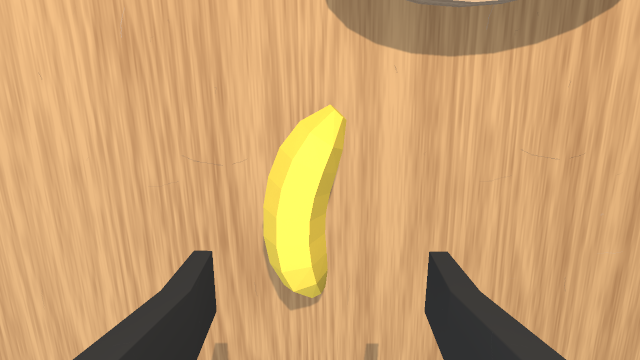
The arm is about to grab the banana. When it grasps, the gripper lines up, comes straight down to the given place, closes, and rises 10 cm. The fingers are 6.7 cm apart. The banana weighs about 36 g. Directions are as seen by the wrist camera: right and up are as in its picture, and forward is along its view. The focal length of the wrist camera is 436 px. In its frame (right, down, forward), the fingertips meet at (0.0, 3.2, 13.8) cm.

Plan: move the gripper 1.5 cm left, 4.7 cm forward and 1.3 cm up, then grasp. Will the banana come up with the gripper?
No

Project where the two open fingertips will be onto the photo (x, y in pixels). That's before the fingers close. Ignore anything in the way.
(205, 224) and (363, 224)

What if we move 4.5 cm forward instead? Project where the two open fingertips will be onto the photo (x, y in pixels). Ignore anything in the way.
(240, 256) and (400, 257)
